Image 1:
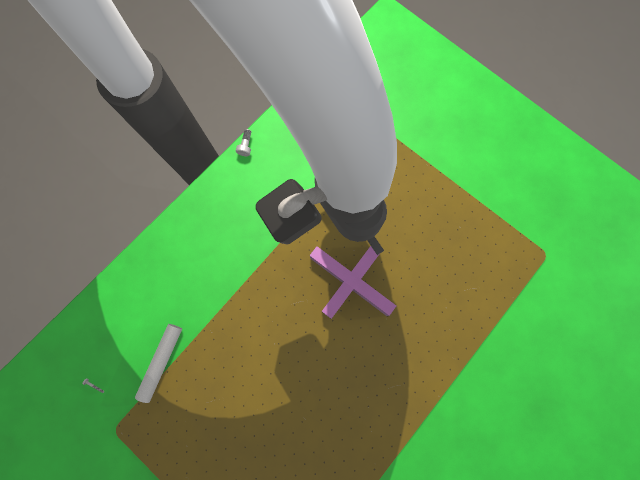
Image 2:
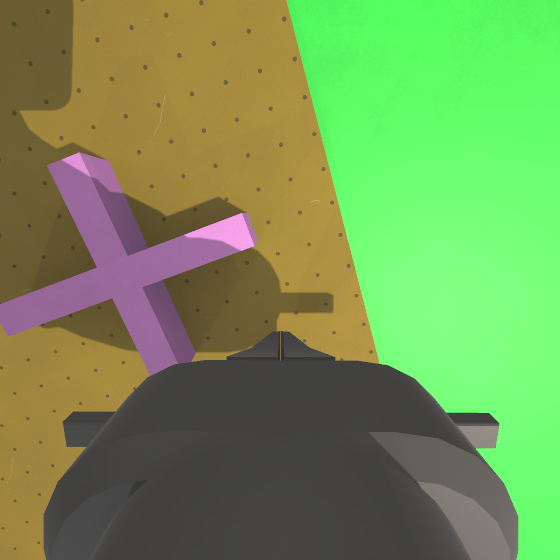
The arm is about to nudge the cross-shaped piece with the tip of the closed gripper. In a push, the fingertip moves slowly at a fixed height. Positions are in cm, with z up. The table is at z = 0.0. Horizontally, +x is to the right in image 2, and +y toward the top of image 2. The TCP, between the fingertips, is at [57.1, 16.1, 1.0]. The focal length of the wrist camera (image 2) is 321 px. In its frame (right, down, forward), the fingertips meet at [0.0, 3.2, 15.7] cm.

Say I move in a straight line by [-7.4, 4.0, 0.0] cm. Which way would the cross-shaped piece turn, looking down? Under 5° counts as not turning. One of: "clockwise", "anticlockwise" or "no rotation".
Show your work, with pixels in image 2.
The push goes from [280, 345] to [122, 263].
In image 2, it goes mostly left.
The center of mass is at [131, 272].
The push's line passes through the center of mass.
Pushing left, through the center of mass, slides it with almost no turn.
Answer: no rotation
